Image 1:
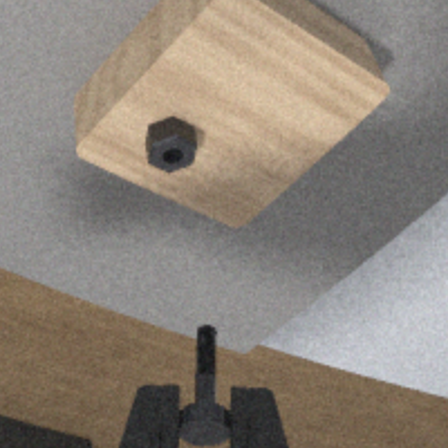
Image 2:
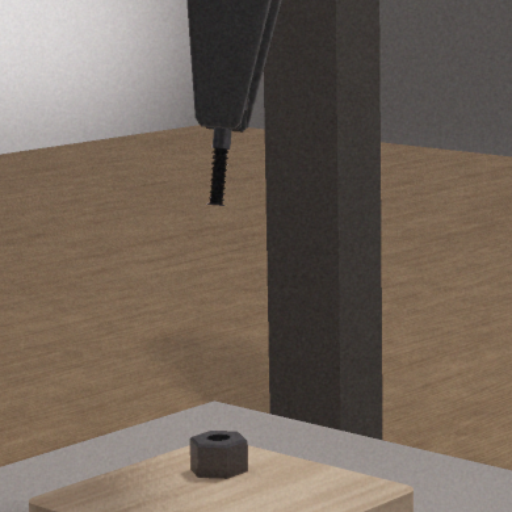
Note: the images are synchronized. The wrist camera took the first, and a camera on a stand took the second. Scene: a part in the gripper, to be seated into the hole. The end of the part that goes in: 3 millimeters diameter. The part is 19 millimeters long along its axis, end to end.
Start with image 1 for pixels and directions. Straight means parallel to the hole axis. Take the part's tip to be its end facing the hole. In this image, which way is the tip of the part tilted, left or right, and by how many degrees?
Right, 9 degrees
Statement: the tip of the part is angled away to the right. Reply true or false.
true
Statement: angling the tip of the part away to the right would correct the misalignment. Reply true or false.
false
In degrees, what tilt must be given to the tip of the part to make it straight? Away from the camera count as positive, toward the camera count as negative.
-7°
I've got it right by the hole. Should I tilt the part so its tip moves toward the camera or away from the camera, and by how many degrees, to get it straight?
Tip toward the camera, 7°
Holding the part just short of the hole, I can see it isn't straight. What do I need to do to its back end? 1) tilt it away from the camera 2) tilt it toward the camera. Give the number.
1
